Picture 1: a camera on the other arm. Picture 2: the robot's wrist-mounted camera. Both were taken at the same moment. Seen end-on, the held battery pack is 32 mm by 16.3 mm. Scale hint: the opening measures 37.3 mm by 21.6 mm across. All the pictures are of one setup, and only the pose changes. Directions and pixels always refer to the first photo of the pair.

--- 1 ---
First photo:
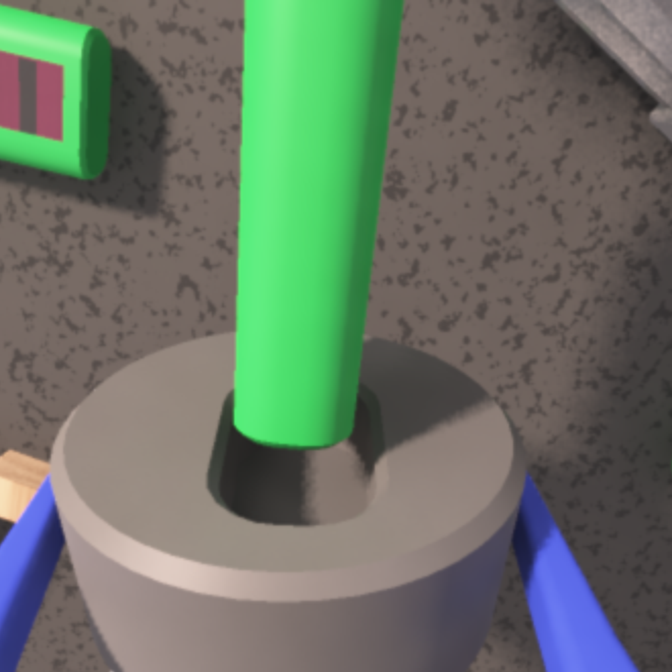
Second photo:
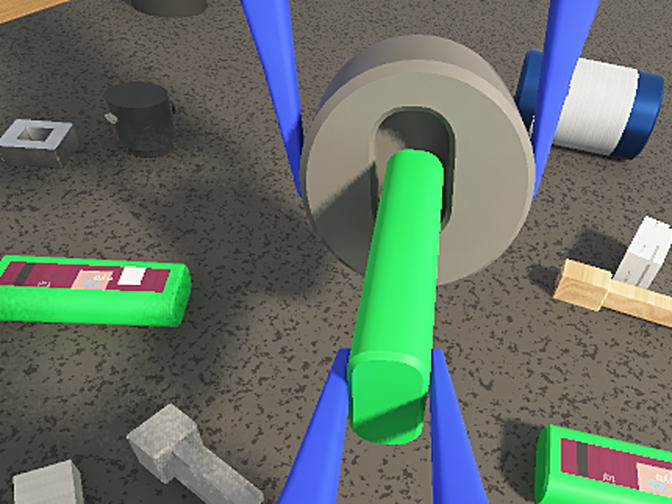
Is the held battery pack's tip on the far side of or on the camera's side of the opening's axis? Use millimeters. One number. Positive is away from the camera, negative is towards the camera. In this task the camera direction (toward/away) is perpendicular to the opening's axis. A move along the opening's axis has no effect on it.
4.9
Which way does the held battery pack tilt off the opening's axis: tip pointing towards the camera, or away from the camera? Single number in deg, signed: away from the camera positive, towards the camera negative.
-7
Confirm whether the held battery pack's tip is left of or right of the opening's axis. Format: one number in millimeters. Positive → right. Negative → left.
-0.1
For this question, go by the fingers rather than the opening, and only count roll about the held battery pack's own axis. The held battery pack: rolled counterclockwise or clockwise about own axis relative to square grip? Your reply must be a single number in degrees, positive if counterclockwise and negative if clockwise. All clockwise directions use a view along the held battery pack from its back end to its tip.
-4
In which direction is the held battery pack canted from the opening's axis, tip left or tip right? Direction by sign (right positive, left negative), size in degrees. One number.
-4
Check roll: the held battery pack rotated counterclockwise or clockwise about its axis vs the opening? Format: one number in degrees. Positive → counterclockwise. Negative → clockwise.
-4
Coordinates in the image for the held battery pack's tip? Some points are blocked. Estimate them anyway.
(299, 405)
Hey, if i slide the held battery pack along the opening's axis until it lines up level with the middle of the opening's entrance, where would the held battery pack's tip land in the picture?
(299, 419)
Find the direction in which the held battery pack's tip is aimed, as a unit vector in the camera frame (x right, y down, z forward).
[-0.08, 0.86, 0.50]

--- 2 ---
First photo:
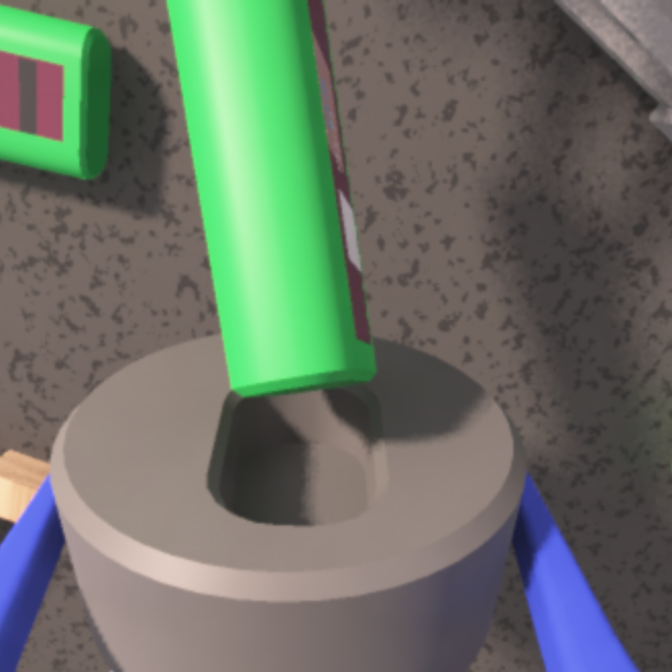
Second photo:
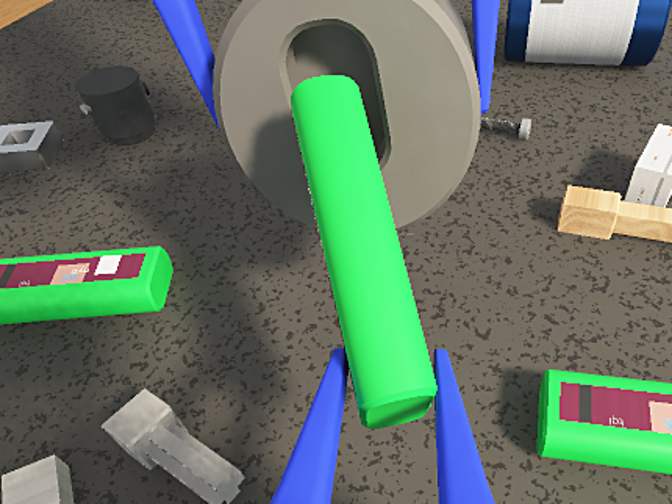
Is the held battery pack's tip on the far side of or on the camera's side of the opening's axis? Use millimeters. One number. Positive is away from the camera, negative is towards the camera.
-0.1
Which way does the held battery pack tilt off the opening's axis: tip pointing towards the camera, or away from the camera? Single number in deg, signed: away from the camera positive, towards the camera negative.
-31
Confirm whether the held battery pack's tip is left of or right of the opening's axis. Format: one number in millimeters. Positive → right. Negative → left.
1.7
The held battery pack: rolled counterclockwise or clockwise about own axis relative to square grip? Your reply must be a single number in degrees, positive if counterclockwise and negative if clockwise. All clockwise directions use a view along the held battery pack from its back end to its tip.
-4
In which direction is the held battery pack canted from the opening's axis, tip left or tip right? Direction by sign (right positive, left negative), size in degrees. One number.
9
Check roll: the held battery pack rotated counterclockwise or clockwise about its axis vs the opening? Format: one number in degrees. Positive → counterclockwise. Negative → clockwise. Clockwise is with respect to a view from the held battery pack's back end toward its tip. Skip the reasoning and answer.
-9
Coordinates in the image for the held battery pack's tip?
(312, 388)
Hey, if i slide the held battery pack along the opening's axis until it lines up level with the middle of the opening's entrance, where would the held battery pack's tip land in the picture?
(311, 437)
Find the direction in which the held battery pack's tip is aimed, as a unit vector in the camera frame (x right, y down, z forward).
[0.15, 0.98, 0.11]

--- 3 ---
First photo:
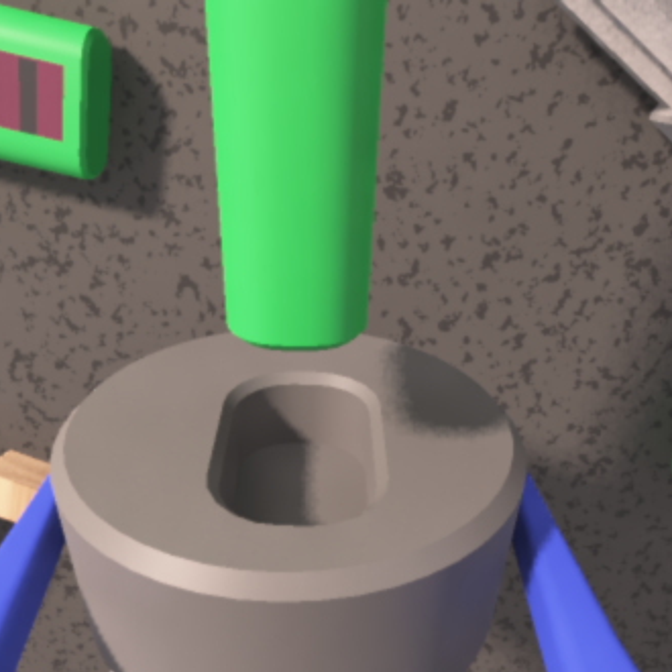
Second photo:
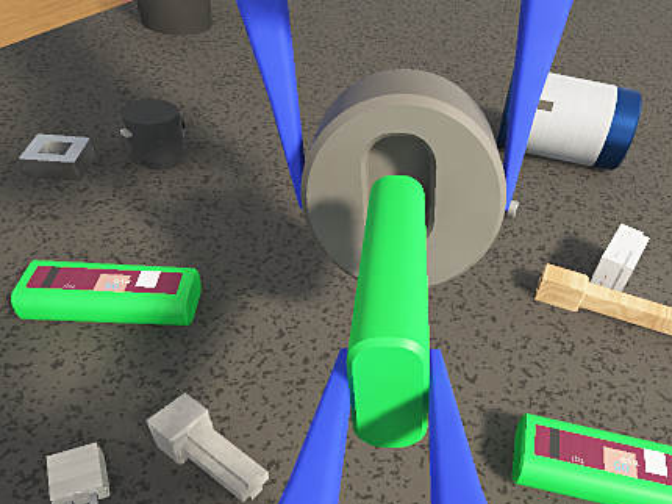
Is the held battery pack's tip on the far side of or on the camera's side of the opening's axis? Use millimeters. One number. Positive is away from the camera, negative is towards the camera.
0.0
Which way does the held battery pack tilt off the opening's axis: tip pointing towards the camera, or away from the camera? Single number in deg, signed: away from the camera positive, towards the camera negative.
0
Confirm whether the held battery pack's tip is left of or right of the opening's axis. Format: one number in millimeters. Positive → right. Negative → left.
0.0
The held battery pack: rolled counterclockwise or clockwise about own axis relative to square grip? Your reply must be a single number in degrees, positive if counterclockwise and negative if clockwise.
0
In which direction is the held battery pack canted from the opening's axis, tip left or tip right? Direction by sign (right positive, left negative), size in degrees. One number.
0
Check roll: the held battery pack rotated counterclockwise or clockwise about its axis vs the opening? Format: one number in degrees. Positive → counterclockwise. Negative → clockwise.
0
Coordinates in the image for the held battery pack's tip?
(299, 299)
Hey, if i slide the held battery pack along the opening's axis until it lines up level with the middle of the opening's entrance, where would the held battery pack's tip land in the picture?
(299, 436)
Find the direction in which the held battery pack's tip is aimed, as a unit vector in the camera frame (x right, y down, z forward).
[-0.01, 0.80, 0.61]

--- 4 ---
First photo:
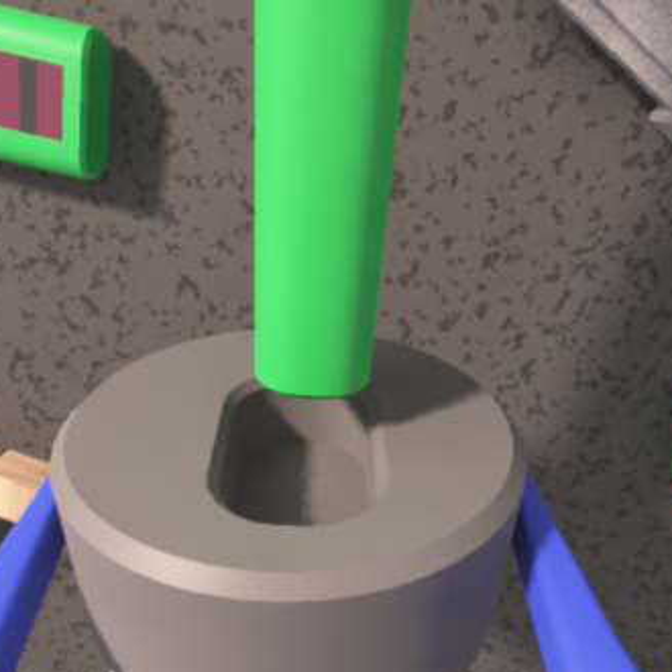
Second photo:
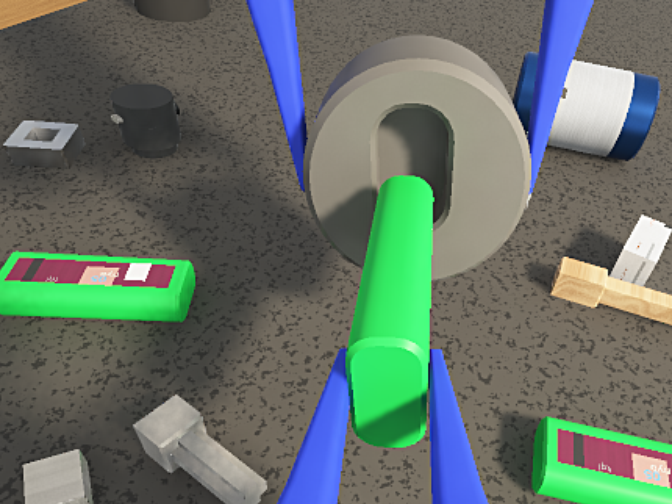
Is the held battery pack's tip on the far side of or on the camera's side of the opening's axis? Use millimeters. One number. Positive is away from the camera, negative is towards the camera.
12.5
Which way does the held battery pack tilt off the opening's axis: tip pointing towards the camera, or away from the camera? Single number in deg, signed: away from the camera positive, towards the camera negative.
0
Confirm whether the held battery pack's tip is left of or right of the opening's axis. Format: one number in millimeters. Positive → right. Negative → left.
2.0
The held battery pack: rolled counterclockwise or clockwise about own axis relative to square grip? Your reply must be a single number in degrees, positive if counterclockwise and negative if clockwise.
0
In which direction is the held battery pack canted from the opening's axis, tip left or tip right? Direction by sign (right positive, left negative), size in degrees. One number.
-2
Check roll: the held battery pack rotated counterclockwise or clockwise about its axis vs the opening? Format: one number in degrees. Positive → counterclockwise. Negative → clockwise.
0
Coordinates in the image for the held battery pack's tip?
(313, 350)
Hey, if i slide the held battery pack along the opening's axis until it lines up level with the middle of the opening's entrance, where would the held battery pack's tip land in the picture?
(312, 394)
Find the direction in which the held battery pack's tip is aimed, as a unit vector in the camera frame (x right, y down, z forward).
[-0.05, 0.79, 0.61]

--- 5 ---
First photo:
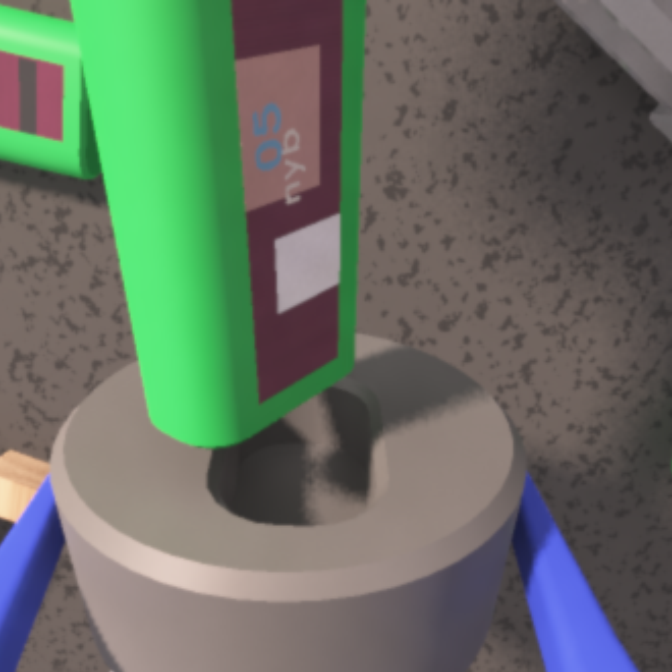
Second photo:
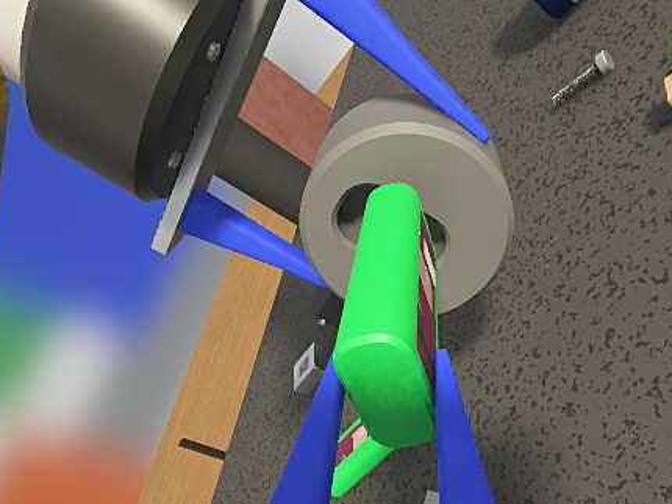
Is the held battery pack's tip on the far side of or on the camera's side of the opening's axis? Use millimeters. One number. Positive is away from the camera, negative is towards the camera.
0.9
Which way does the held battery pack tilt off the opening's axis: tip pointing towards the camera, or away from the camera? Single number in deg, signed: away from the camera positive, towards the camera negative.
2
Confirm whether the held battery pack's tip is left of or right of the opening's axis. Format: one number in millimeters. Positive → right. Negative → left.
-5.9
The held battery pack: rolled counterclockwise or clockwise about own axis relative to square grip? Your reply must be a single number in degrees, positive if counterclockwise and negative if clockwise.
17
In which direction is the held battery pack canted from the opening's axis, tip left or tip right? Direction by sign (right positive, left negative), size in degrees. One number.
1
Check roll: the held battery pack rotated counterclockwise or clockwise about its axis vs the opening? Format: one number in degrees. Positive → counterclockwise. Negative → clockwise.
-40
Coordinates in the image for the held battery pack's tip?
(257, 391)
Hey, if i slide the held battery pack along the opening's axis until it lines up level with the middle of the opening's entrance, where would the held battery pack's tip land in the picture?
(259, 434)
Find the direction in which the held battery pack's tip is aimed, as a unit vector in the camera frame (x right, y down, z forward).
[0.01, 0.77, 0.64]

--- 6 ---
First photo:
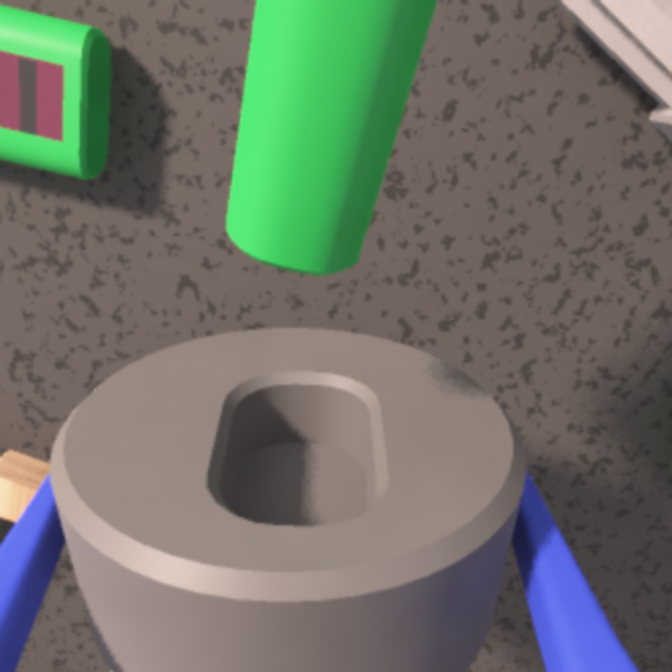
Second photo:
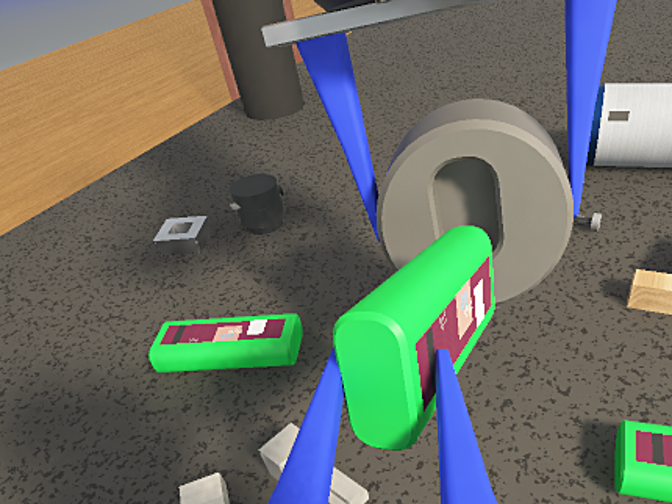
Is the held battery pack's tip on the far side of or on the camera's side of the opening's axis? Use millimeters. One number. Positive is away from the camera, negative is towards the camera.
7.8
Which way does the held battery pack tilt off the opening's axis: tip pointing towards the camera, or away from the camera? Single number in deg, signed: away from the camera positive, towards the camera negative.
13
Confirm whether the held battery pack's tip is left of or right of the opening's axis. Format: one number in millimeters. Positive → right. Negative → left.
-0.2
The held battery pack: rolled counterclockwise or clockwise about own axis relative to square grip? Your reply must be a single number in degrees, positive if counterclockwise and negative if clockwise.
8
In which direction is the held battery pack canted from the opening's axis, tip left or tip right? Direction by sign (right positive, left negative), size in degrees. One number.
-12
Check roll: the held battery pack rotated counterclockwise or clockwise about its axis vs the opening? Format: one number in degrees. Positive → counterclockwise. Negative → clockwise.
-1
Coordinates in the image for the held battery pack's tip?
(298, 207)
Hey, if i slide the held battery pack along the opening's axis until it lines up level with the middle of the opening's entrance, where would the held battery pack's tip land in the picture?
(298, 409)
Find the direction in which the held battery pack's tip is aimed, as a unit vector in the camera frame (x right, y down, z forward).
[-0.22, 0.63, 0.75]
